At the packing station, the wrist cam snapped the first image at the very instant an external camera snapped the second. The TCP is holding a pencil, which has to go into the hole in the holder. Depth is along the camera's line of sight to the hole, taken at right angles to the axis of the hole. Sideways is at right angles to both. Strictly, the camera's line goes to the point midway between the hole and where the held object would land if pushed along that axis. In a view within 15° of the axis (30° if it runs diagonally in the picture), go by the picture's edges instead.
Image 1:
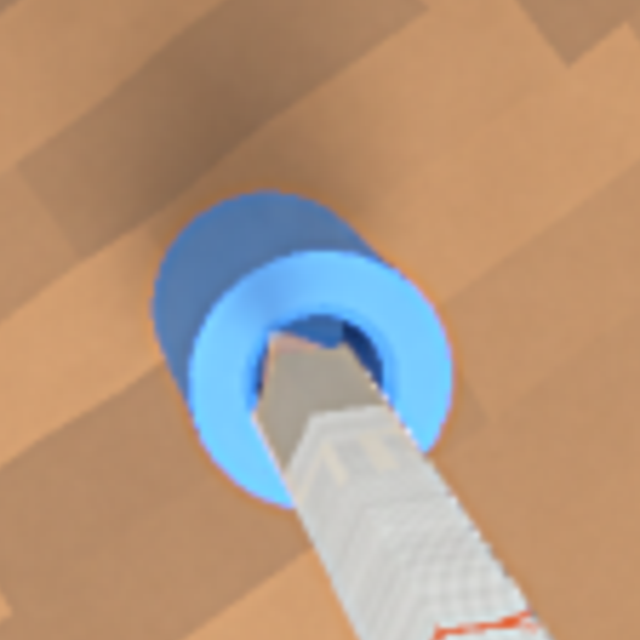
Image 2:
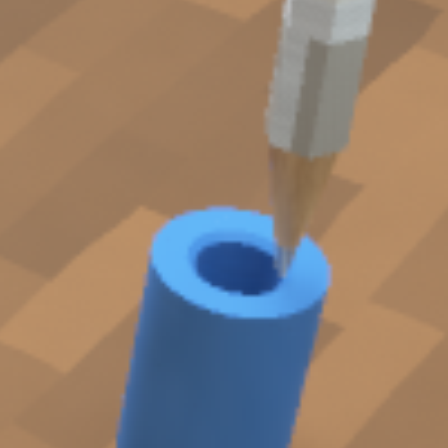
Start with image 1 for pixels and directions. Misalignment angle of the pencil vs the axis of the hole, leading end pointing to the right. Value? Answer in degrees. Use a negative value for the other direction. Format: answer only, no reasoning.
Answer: -0.6
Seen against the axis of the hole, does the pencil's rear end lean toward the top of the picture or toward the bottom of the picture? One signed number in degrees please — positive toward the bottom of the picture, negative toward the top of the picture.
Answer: +3.1
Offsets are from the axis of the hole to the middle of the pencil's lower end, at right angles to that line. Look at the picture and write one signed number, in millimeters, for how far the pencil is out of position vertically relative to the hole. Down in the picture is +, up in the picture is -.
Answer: -3.8 mm
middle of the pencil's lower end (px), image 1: (277,337)
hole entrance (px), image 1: (320,381)
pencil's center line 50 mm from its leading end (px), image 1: (391,530)
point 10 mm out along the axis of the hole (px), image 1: (340,408)
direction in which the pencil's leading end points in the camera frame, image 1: [-0.07, -0.23, 0.97]
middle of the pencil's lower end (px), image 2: (281,275)
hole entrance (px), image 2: (240,261)
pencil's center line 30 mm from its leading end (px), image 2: (316,73)
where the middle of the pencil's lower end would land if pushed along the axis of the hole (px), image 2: (281,276)
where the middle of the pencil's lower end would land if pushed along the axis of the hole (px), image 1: (276,336)
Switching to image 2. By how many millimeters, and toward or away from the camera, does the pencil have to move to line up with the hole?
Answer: 1.2 mm away from the camera.
